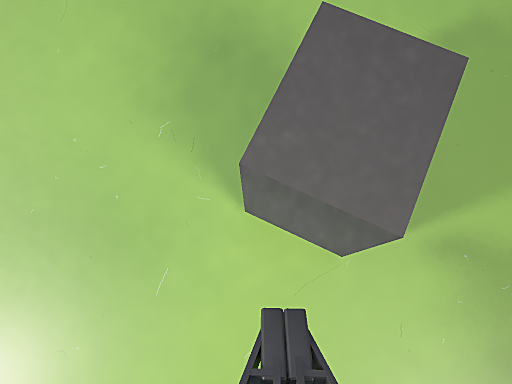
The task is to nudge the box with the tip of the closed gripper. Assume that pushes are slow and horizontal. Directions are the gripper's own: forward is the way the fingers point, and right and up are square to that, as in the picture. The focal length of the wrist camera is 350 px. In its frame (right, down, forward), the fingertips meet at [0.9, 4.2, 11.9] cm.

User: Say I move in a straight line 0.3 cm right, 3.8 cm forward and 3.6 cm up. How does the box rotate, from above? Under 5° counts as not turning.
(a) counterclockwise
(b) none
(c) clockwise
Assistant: c

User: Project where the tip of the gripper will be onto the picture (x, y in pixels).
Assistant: [290, 170]

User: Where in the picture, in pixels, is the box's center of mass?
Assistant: [333, 150]

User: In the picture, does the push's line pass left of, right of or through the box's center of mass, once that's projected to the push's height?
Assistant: Left of it

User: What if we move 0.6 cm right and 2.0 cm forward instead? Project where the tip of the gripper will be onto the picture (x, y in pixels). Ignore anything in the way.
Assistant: [296, 274]

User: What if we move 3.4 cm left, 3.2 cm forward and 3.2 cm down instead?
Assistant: [203, 302]

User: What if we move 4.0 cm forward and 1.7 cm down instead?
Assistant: [275, 268]

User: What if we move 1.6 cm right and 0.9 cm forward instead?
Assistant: [324, 297]

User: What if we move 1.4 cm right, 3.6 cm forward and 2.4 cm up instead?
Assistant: [318, 200]

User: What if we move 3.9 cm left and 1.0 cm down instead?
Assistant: [170, 333]

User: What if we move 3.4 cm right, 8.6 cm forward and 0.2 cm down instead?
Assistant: [335, 190]
